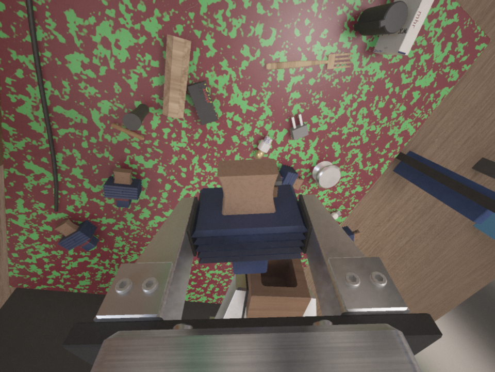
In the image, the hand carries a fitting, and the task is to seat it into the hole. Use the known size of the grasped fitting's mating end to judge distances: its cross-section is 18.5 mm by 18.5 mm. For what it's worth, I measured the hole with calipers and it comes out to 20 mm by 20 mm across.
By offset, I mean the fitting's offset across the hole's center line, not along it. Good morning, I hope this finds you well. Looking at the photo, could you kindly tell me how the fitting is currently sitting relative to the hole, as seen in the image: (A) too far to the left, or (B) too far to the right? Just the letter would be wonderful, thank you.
A

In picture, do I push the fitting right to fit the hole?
Yes

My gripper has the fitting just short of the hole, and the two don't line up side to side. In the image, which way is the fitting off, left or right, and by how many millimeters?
Left, 17.0 mm

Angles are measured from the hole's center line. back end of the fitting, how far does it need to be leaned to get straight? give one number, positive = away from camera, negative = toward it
+6°

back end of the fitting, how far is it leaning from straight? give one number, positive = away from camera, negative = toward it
-6°

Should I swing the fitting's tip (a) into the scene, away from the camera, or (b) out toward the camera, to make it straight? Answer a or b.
b

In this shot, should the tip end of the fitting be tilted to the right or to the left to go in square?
It should be tilted to the left.

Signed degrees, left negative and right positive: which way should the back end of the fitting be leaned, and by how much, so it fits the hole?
+6°

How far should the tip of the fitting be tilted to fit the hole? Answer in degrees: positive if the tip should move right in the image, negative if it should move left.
-6°
